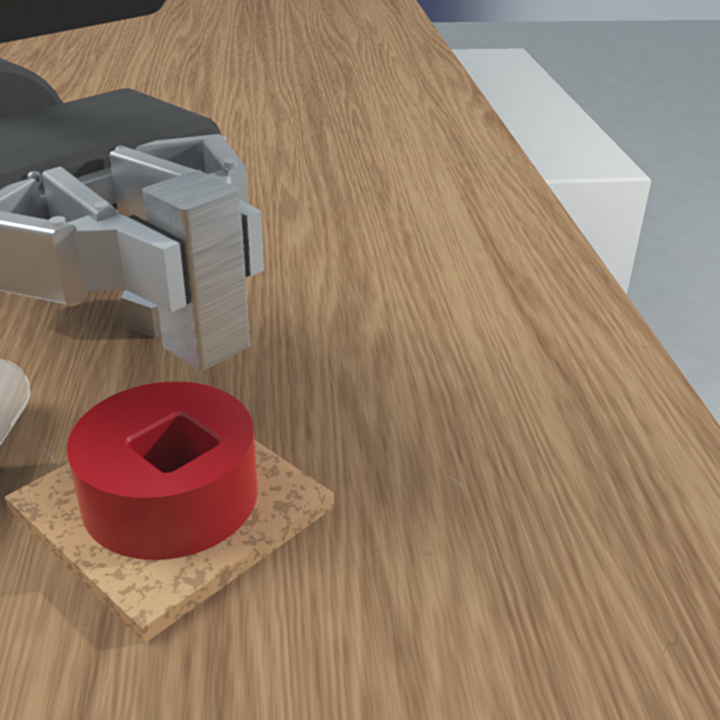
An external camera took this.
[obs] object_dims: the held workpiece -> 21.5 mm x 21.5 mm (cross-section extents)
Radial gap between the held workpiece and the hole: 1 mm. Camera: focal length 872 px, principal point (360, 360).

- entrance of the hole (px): (173, 441)
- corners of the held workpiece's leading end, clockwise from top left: (160, 345), (211, 321), (252, 345), (201, 371)
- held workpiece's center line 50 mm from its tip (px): (192, 207)
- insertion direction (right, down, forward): [-0.02, 0.83, 0.56]
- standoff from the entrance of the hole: 30.9 mm
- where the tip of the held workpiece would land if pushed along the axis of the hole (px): (213, 418)
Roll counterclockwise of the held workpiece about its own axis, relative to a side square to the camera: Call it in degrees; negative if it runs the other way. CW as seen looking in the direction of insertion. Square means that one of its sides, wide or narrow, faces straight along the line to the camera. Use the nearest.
36
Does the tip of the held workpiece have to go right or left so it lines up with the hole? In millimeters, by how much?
left, 14.6 mm
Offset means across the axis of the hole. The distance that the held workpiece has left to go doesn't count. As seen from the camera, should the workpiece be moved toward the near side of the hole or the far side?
near
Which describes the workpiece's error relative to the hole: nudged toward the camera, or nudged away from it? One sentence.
It's nudged away from the camera.
